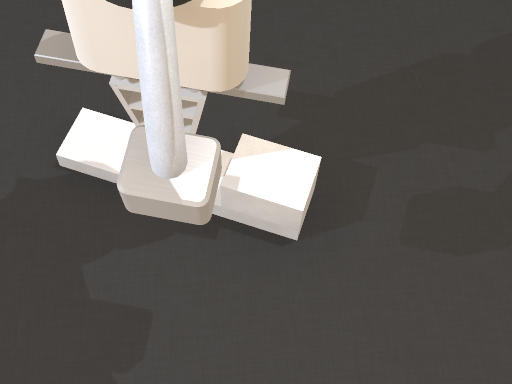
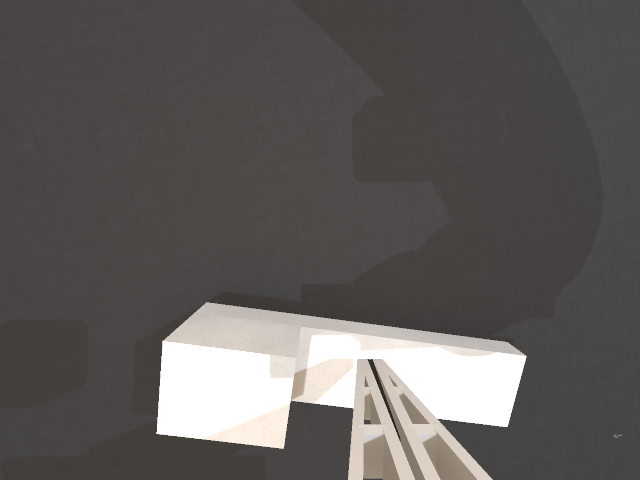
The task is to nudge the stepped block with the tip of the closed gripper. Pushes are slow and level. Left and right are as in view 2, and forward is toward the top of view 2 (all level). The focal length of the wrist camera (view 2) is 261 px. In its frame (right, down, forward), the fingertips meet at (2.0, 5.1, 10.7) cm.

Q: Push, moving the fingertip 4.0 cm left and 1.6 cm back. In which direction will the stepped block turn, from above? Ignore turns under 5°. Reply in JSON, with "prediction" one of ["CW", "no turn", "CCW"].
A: {"prediction": "no turn"}

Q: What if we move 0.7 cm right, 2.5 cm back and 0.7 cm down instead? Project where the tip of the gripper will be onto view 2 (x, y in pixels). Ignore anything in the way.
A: (381, 406)

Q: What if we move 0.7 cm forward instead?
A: (370, 347)
